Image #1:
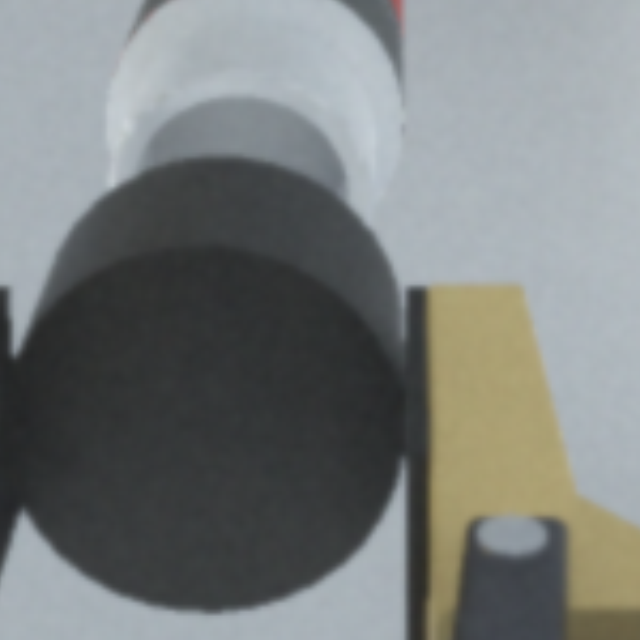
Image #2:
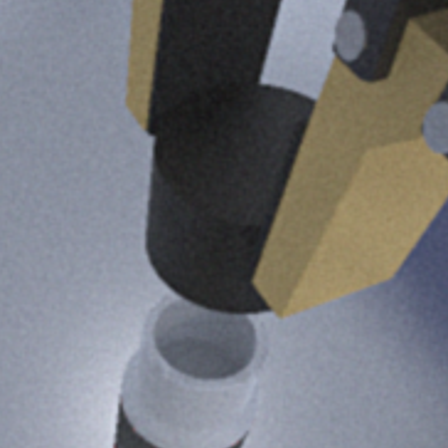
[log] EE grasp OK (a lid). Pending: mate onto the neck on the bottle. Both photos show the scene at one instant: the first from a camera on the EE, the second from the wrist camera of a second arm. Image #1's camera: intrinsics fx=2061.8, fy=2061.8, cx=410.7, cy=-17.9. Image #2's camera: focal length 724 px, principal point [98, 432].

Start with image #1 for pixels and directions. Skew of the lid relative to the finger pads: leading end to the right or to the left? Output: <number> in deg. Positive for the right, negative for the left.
-1
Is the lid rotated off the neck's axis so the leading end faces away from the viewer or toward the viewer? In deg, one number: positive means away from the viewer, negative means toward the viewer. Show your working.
Leading end at [223, 324]
20 mm back along its center line: [205, 424]
If it were straight, that would be at [203, 431]
The difference has a component of 7.7 px toward the viewer
At about 10.58 px/mm, that's 7.7 / 10.58 = 0.7 mm
Its rear end leans asin(0.7 / 20) = 2° that way, so its leading end points away from the viewer
So: +2
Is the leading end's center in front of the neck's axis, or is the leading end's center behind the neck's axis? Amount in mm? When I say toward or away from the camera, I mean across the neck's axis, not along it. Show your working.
Image #1: leading end at [223, 324], neck at [240, 198]
Image #2: leading end at [233, 244], neck at [205, 336]
Let g be the gap along the axis, d the offset away from image #1's camera, and s the offset to the right in image #1
s ≈ 0.6 mm
In image #1 it looks 11.9 mm out along the axis: 0.4 g + 0.92 d = 11.9
In image #2 it looks 18.0 mm out along the axis: 0.62 g + 0.41 d + 0.67 s = 18.0
Solving: g = 27.8 mm, d = 0.8 mm
So: behind, 0.8 mm
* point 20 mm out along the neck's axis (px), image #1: [225, 278]
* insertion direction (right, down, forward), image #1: [0.00, -0.29, 0.96]
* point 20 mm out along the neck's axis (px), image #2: [222, 275]
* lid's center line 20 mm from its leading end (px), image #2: [254, 158]
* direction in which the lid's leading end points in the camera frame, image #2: [-0.01, 0.48, 0.88]
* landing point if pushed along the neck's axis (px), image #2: [208, 333]
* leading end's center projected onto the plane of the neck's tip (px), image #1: [244, 206]
